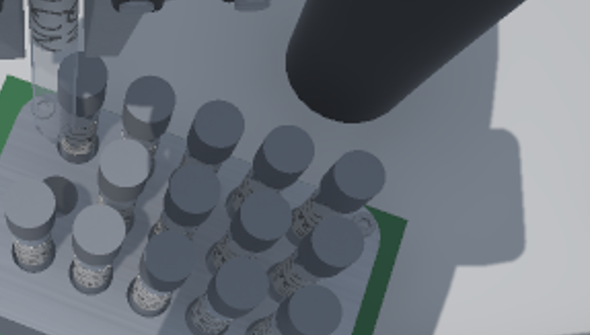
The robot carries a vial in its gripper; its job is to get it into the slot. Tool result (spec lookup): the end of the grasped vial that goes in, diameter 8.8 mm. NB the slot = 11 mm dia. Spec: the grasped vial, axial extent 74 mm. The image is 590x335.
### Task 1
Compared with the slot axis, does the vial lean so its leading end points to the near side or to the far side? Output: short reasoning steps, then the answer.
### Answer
Leading end at (54, 139)
30 mm back along its center line: (53, 55)
If it were straight, that would be at (54, 82)
The difference has a component of 29.2 px to the far side
At about 4.88 px/mm, that's 29.2 / 4.88 = 6.0 mm
Its back end leans asin(6.0 / 30) = 12° that way, so its leading end points to the near side
=> Near side
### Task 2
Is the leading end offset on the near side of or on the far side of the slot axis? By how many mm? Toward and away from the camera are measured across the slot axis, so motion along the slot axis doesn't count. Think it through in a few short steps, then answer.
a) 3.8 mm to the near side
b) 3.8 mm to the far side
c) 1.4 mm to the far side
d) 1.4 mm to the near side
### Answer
Leading end at (54, 139), slot at (56, 196)
Gap along the axis ≈ 29.8 mm
Pushed straight in, it lands at (54, 182)
Its miss has a component of 14.5 px to the far side
Scale that way ≈ 3.78 px/mm
Offset = 14.5 / 3.78 = 3.8 mm
=> b
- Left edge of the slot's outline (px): (34, 196)
